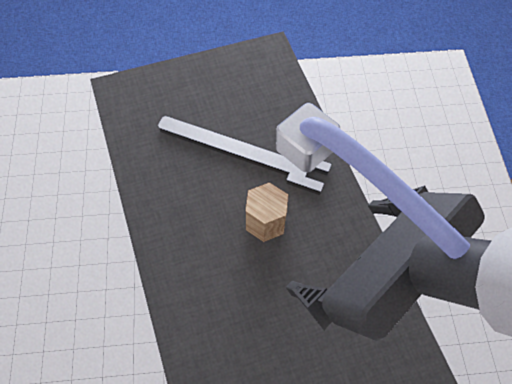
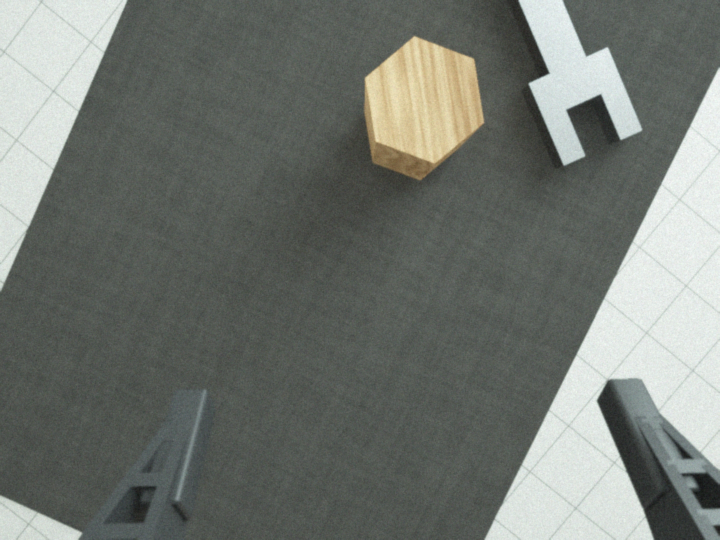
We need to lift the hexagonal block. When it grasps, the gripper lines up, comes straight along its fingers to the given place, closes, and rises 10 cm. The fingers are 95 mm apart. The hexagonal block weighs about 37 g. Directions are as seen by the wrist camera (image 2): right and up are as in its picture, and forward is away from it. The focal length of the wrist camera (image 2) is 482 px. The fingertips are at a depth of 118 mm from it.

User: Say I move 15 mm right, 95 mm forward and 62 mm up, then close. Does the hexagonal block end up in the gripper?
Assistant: No.

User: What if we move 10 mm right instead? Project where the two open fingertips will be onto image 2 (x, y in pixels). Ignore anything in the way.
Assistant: (252, 399) and (639, 389)
